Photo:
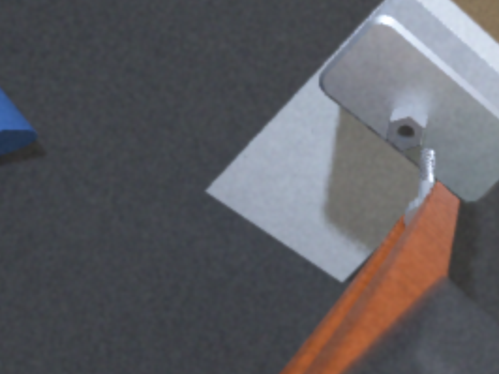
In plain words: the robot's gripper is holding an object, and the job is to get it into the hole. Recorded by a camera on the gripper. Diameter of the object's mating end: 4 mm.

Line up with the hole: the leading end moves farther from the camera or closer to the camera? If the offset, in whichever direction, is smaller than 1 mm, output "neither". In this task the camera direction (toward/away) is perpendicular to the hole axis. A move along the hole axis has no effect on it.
Closer

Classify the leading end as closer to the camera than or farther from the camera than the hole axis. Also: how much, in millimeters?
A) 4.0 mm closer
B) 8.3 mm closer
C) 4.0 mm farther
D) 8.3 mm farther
C

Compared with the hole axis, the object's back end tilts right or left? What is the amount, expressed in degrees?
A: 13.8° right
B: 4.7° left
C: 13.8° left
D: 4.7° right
D

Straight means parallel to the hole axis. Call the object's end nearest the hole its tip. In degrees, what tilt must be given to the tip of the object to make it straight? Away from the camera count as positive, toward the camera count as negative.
+3.0°

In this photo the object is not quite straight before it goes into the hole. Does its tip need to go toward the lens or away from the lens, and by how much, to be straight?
Away from the lens, 3.0°

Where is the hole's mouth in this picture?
[405, 133]

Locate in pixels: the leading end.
[427, 154]

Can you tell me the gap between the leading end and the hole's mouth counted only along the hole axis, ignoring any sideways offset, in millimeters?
2.3 mm

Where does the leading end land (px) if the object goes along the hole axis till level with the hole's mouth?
[428, 150]

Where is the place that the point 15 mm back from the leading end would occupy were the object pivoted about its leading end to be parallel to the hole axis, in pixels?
[422, 181]

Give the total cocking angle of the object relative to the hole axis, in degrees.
5.6°
